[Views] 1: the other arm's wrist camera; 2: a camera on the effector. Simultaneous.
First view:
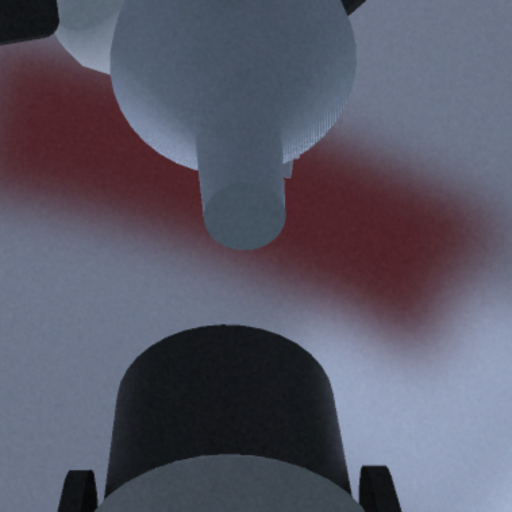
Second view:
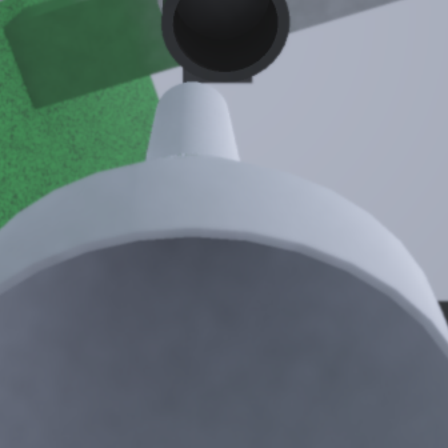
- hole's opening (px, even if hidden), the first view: [224, 407]
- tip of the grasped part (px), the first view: [244, 217]
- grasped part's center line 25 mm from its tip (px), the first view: [238, 135]
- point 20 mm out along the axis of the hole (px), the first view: [221, 297]
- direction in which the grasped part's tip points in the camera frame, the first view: [-0.01, 0.50, -0.87]
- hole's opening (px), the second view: [225, 24]
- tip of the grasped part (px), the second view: [192, 114]
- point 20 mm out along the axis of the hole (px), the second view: [230, 68]
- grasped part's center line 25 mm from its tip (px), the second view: [192, 204]
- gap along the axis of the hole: 29.7 mm
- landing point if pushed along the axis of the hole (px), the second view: [191, 41]
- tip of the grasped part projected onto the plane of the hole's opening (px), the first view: [255, 364]
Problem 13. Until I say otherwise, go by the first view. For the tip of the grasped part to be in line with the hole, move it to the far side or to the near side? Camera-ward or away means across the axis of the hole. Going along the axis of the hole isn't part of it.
far side
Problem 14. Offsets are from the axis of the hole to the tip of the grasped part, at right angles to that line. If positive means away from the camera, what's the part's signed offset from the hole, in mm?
-6.6 mm
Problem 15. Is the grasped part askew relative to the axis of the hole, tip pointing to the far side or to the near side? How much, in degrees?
far side, 0.1°
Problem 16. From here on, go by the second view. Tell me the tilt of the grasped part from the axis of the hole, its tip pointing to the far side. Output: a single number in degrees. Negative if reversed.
0.2
